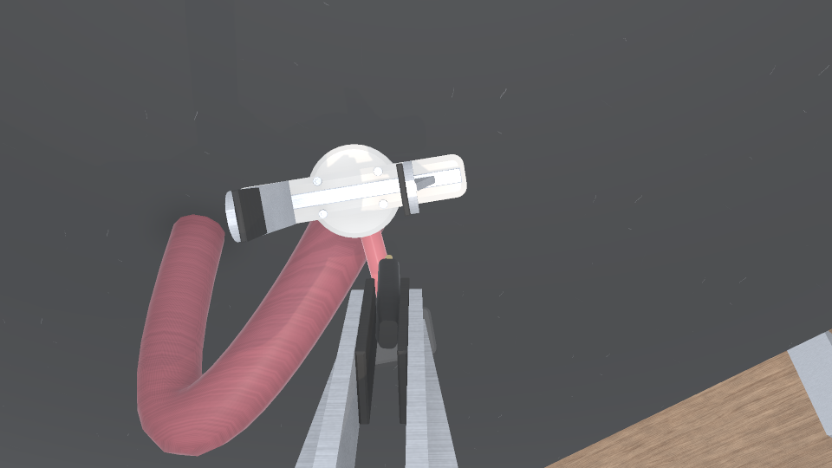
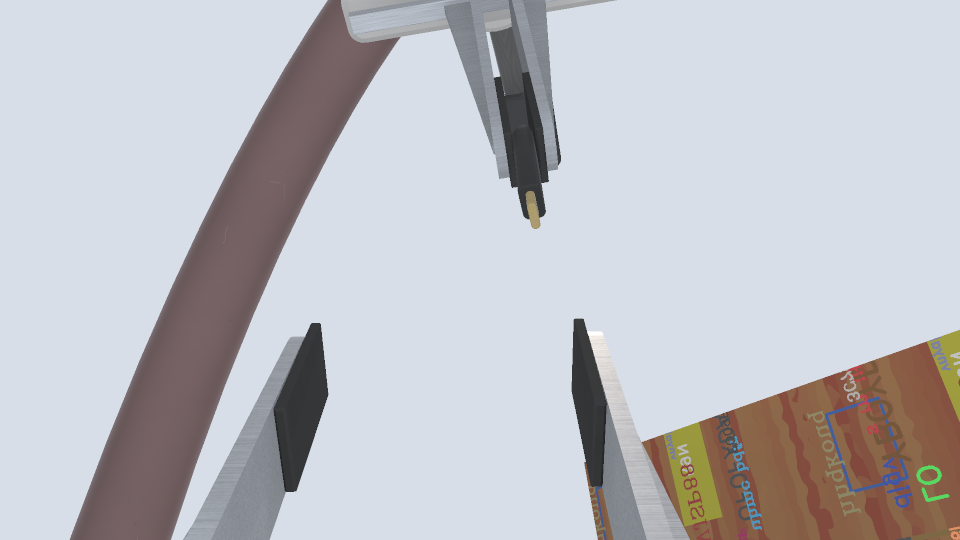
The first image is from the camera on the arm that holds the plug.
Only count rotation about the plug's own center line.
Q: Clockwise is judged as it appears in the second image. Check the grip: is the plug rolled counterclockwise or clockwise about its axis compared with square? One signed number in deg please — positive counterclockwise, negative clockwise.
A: 4.4
